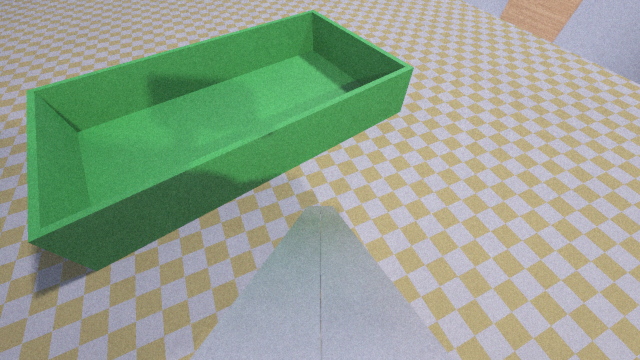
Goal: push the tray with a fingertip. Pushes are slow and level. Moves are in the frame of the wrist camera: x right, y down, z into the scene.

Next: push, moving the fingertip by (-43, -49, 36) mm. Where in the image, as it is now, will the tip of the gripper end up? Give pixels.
(256, 136)

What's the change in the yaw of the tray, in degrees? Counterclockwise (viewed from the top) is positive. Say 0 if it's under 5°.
0

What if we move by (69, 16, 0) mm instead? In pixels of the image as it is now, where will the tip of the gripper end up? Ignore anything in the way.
(449, 246)

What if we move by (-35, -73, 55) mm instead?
(273, 108)

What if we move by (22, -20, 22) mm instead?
(354, 178)

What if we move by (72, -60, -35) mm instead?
(502, 75)

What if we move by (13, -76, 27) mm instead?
(340, 91)

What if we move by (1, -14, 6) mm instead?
(322, 190)

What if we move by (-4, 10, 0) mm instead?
(311, 235)
